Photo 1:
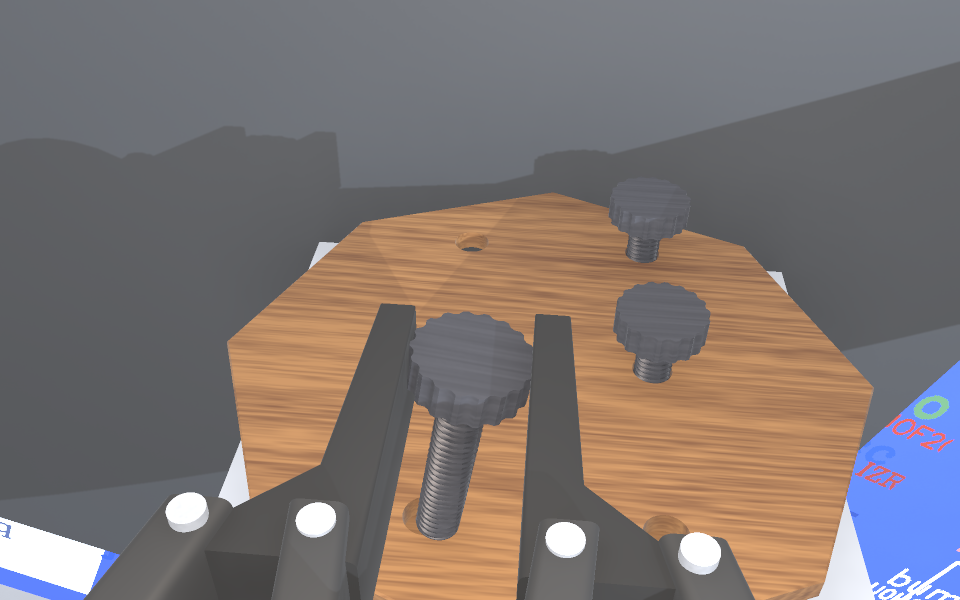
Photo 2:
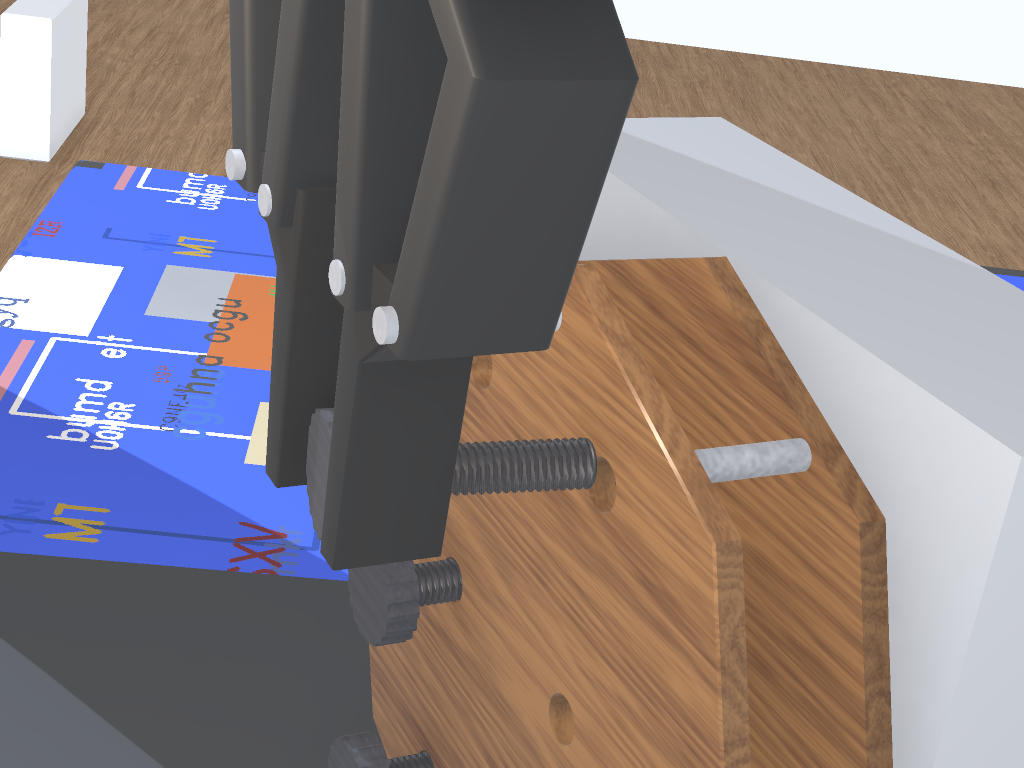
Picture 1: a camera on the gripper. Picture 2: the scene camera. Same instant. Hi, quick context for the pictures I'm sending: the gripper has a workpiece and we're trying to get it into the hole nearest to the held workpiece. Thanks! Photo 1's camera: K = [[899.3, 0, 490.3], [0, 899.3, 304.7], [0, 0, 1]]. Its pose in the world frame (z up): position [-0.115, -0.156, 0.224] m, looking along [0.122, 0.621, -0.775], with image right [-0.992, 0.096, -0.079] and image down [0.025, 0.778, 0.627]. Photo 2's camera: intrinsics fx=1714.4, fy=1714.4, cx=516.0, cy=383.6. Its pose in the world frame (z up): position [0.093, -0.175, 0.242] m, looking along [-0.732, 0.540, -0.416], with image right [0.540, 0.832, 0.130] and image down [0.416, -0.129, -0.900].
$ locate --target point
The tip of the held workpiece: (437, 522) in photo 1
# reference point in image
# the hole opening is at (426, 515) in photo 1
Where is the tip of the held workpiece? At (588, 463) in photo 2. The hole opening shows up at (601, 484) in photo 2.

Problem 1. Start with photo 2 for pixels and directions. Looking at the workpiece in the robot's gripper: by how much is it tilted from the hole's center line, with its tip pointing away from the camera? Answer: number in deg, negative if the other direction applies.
-7.5

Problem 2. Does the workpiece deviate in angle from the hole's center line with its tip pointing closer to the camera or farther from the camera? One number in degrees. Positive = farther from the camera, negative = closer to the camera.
-7.5

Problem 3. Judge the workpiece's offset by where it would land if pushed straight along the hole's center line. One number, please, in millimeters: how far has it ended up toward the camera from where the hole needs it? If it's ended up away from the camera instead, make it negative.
-0.7 mm

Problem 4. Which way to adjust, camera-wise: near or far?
Near.

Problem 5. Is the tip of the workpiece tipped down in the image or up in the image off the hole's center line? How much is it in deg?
down, 3.7°
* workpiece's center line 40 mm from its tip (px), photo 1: (472, 358)
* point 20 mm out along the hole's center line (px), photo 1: (423, 440)
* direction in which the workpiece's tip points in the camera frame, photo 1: [-0.17, 0.77, 0.62]
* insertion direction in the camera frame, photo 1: [-0.02, 0.78, 0.63]
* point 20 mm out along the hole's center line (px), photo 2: (482, 499)
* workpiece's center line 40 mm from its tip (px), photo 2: (327, 475)
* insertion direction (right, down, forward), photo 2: [0.89, -0.08, 0.45]
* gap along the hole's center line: 0.15 cm
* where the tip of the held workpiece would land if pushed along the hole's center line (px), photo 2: (597, 462)
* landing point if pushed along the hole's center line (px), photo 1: (437, 528)

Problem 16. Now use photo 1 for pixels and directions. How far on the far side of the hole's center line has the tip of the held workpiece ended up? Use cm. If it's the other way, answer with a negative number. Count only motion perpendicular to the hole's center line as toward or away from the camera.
-0.30

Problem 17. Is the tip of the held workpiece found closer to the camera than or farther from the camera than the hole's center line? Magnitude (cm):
closer, 0.30 cm
